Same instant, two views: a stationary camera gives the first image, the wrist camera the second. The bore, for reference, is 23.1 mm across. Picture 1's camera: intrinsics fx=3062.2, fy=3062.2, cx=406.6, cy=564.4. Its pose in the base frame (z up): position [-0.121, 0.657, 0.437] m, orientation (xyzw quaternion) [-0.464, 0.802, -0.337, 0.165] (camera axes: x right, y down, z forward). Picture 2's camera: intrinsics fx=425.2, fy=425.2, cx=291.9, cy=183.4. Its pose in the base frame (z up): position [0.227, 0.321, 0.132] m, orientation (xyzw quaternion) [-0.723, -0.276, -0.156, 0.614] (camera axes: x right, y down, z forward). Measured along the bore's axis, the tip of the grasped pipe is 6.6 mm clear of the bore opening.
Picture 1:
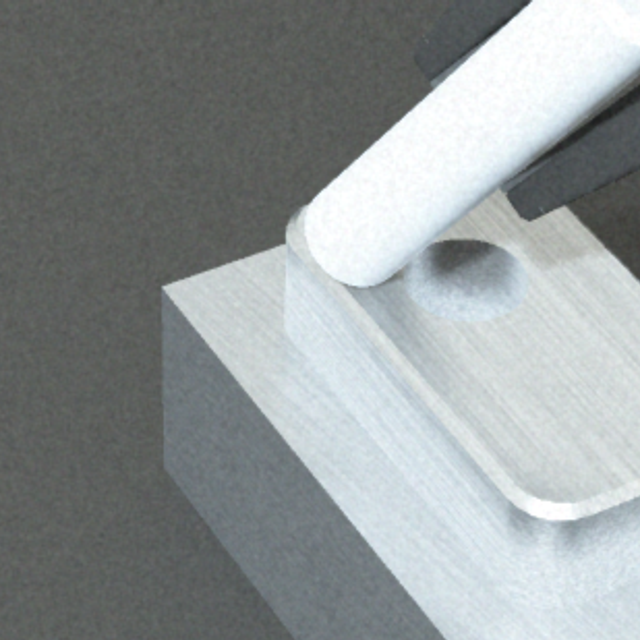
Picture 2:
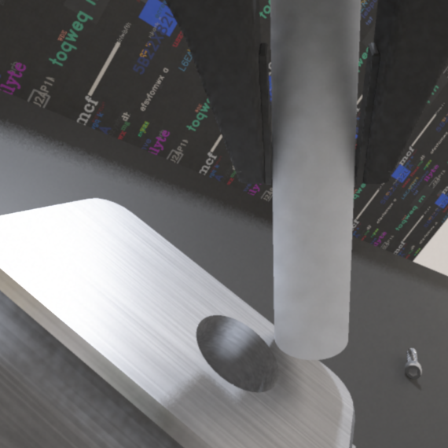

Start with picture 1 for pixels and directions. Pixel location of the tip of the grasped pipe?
(354, 235)
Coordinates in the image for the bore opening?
(466, 279)
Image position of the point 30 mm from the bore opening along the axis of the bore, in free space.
(476, 149)
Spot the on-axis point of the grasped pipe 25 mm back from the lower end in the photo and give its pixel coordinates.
(416, 182)
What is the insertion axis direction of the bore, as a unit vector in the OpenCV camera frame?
[-0.05, 0.69, 0.72]
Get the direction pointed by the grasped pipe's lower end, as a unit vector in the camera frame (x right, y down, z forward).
[-0.45, 0.28, 0.85]
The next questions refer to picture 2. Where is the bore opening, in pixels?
(238, 350)
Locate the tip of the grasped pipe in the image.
(311, 336)
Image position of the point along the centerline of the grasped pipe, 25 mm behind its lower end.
(312, 249)
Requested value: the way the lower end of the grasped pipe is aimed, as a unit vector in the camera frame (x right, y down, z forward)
[0.00, 0.97, 0.25]
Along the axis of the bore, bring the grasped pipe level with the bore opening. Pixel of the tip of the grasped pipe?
(297, 354)
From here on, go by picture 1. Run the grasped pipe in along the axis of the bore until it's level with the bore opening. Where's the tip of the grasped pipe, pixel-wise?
(353, 263)
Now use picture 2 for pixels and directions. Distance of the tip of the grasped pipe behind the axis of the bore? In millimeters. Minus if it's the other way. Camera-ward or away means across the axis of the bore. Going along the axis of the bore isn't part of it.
+17
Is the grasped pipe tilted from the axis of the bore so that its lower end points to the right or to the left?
right
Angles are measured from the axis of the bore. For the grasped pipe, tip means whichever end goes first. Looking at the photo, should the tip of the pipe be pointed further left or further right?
It should be pointed further left.
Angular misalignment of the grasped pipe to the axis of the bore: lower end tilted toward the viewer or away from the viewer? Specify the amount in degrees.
away, 14°
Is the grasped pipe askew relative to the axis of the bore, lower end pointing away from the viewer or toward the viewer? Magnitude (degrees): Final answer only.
away, 14°
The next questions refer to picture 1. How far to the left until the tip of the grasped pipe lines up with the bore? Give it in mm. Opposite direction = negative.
-21
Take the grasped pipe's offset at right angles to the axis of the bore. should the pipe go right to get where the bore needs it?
yes
